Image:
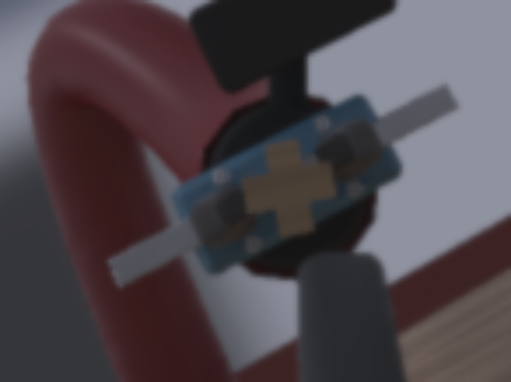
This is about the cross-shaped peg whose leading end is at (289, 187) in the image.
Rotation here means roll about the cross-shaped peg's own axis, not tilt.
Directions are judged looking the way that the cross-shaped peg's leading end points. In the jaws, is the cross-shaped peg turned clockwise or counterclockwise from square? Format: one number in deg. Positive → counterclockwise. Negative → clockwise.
16
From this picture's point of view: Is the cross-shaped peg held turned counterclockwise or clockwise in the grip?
clockwise
